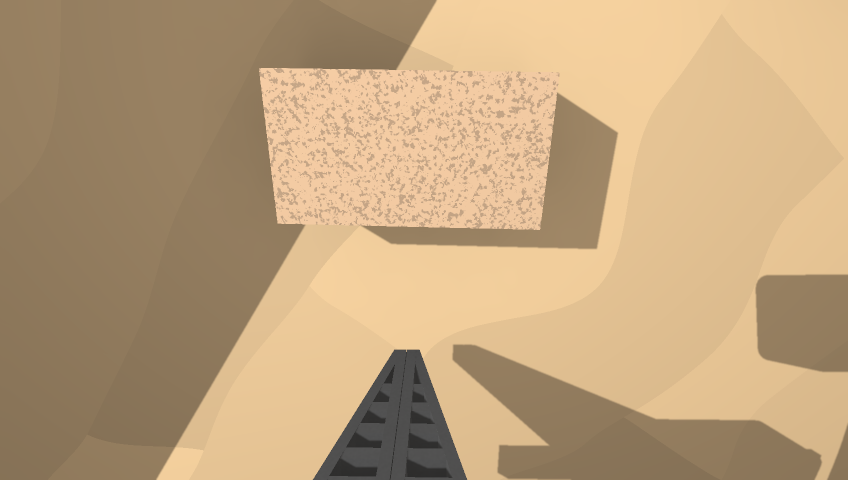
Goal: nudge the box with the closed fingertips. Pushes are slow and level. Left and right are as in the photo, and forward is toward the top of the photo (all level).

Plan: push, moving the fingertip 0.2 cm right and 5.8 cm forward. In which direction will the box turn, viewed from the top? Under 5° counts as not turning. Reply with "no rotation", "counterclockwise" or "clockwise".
no rotation

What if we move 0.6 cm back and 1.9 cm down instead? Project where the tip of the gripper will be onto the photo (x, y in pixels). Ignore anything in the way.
(411, 340)
